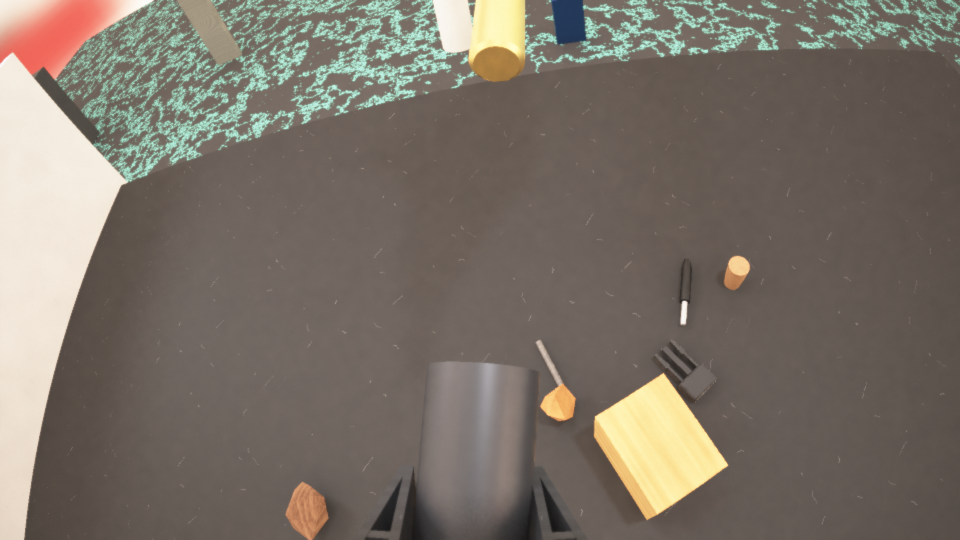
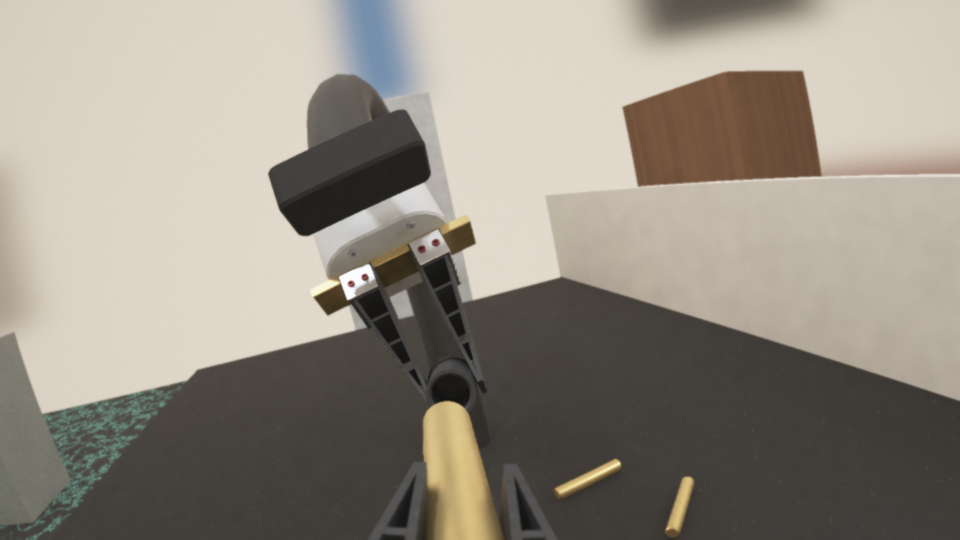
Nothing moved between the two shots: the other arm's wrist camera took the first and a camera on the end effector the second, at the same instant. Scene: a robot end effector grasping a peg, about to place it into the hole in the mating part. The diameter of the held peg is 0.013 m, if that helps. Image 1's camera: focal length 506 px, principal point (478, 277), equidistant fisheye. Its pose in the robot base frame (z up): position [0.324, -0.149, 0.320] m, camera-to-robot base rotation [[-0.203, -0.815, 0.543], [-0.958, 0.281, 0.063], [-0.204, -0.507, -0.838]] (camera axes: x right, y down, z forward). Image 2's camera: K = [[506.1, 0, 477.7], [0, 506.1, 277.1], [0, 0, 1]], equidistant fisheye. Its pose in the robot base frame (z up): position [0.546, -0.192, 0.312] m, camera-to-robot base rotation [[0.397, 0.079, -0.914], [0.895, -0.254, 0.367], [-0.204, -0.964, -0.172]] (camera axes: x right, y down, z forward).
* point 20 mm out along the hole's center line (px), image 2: (449, 403)
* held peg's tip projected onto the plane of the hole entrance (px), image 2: (451, 384)
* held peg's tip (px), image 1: (496, 64)
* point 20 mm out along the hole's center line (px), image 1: (491, 267)
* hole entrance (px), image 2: (450, 394)

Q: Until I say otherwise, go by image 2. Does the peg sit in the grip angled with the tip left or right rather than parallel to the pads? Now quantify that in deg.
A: 5° left

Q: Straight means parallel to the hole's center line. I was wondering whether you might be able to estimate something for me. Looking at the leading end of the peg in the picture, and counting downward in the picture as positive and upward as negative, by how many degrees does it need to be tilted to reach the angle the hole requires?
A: +8°
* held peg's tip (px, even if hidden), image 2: (446, 422)
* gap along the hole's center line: 67.9 mm
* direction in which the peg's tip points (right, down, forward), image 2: [-0.11, -0.08, 0.99]
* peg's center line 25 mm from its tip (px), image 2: (452, 460)

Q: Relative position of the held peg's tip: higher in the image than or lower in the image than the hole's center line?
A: higher

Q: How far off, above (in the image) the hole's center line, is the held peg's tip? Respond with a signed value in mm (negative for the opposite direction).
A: +4.2
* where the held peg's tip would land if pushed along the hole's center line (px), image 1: (472, 367)
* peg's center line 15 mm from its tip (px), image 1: (498, 27)

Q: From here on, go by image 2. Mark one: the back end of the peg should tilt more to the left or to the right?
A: left

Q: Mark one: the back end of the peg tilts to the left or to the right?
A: right
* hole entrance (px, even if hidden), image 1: (483, 370)
